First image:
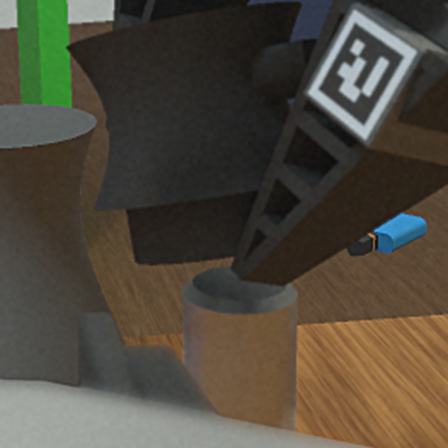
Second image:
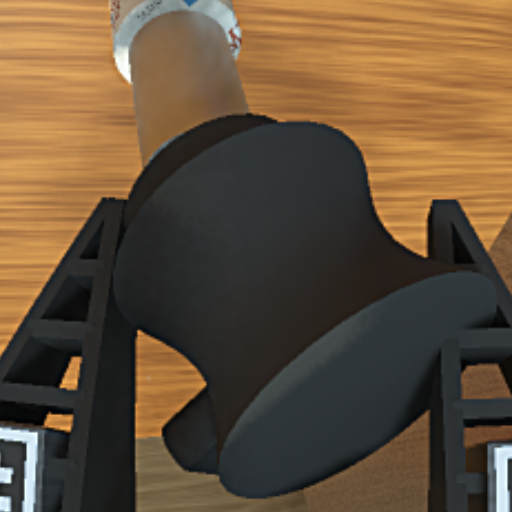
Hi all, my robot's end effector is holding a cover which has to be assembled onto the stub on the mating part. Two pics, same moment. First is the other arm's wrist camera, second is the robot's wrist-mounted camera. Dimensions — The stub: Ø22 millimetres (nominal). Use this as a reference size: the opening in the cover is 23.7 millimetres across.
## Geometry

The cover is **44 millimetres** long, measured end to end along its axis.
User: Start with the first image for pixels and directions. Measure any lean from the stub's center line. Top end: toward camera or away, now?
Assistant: away
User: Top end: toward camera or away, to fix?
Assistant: toward
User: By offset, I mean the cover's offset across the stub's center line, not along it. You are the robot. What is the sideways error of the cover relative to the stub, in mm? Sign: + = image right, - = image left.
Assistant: -4 mm
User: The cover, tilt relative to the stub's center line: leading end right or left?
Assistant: Right
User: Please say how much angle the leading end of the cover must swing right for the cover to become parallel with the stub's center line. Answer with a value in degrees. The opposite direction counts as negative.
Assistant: -9
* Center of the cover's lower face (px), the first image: x=219, y=250
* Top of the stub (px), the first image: x=239, y=282
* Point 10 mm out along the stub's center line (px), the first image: x=239, y=234
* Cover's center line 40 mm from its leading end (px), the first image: x=185, y=48
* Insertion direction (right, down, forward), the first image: [0.07, 0.96, 0.26]
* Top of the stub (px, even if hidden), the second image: x=206, y=181
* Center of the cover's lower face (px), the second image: x=214, y=195
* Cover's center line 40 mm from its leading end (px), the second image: x=349, y=374
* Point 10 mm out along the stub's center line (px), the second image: x=216, y=223
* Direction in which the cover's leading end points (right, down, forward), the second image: [-0.57, -0.57, 0.59]
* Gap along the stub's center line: 7 mm
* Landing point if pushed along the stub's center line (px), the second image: x=207, y=165
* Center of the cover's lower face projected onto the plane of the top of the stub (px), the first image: x=220, y=284
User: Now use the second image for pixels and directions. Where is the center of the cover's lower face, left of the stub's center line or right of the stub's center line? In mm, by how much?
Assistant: Right, 1 mm
